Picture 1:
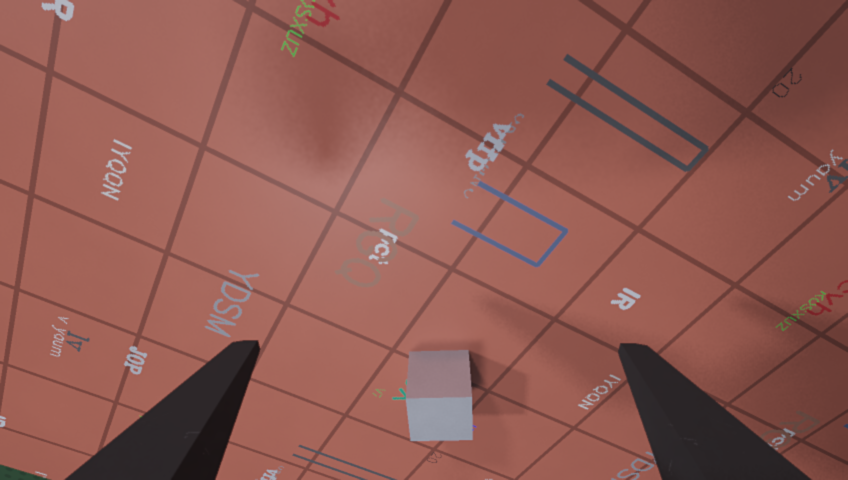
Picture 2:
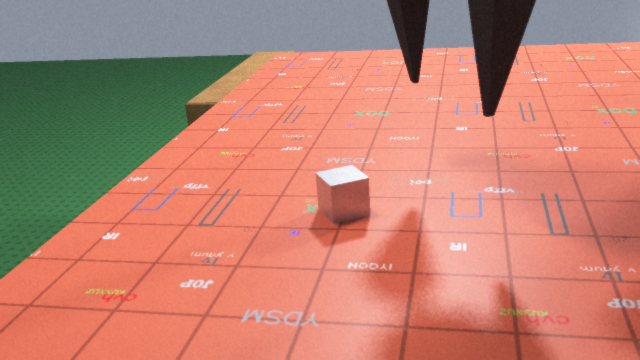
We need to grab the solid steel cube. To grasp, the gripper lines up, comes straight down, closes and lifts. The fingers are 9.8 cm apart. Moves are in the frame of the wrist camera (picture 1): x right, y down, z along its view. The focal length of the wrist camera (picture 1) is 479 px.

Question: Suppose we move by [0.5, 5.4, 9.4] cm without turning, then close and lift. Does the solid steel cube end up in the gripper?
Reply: Yes.

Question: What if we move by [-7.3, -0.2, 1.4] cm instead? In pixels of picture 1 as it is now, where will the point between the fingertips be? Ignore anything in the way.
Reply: [194, 328]

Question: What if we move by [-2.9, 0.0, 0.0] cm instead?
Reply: [331, 346]

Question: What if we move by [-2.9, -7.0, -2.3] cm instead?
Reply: [309, 58]

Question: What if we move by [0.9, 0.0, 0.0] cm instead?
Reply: [471, 346]
